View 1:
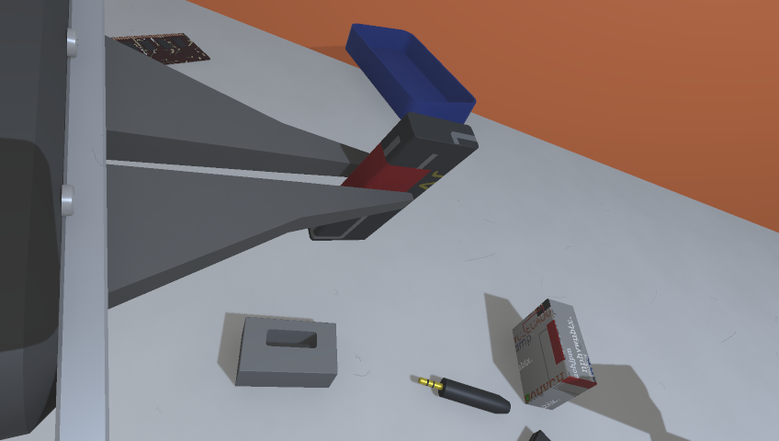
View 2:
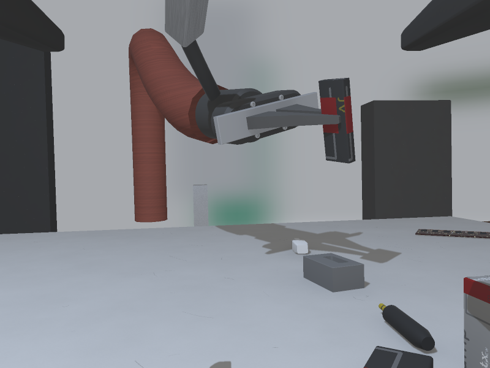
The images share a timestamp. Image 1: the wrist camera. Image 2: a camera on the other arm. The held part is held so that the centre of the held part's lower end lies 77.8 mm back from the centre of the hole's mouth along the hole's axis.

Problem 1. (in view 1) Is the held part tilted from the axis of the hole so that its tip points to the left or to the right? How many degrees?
Left, 15°
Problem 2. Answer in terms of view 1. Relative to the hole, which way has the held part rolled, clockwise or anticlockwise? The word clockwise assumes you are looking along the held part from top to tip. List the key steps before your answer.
Across its tip, its midline runs from [334, 220] to [339, 240]
Matched to the hole, that would run from [337, 221] to [336, 240]
So it's rolled about 17° anticlockwise
Answer: Anticlockwise
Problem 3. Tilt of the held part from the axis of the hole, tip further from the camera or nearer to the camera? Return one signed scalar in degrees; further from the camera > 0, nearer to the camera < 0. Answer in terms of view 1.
8
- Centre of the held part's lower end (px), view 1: [337, 230]
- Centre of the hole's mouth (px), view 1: [292, 338]
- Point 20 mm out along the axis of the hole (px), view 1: [300, 318]
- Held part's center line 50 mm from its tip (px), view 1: [417, 156]
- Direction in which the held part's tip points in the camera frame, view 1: [-0.55, 0.44, 0.71]
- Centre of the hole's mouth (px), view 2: [335, 259]
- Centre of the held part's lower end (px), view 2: [340, 160]
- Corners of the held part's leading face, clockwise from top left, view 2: [325, 160], [332, 157], [356, 160], [349, 163]
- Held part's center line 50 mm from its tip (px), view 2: [334, 96]
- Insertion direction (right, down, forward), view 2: [0.02, 1.00, 0.03]
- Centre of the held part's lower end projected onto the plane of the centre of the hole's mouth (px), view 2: [342, 259]
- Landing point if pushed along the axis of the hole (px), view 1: [296, 330]
